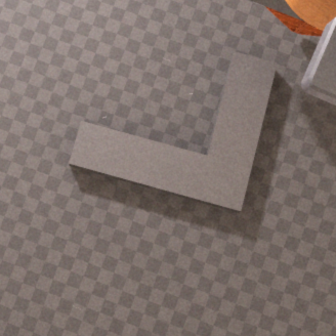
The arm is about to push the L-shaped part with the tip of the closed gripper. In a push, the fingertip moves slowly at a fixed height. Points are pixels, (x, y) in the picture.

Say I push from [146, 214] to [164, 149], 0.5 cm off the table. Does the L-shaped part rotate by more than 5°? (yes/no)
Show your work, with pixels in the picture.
In the picture, it goes mostly up.
The center of mass is at [191, 144].
The push's line passes left of the center of mass.
Pushing up, left of the center of mass, turns it clockwise.
Answer: yes
